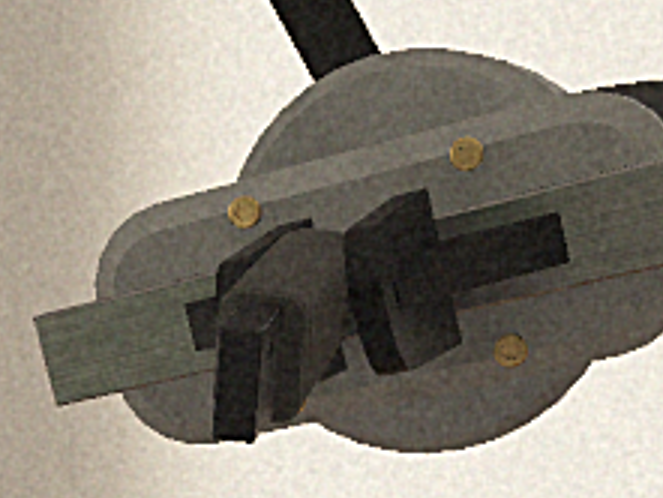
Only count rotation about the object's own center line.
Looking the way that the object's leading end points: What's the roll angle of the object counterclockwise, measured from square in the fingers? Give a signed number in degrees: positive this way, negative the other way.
+20
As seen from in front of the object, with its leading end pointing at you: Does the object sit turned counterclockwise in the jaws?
no
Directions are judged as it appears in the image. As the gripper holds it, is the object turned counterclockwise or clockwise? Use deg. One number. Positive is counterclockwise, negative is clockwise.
-20
